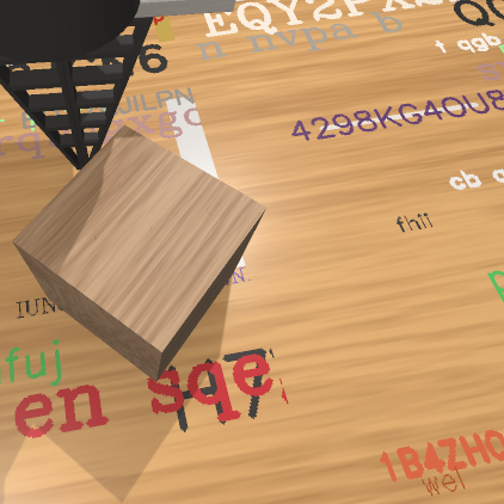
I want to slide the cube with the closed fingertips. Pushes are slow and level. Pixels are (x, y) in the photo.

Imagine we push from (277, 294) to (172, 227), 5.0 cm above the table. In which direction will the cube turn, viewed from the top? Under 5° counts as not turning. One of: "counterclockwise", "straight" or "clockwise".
counterclockwise
